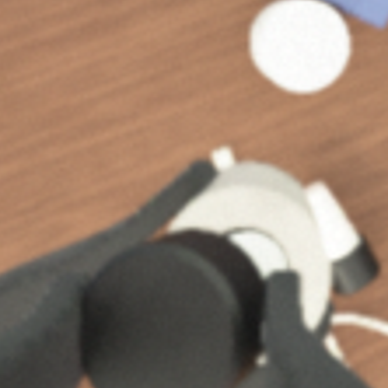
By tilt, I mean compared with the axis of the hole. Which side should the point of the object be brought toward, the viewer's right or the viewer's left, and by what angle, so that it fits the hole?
The viewer's left, 15°
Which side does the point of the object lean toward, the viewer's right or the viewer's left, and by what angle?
The viewer's right, 15°
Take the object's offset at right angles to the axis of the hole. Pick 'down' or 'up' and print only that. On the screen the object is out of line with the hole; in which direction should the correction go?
down
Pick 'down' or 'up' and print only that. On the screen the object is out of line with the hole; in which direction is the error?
up
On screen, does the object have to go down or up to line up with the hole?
Down
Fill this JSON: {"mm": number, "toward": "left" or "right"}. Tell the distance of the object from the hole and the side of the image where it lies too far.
{"mm": 1.3, "toward": "right"}
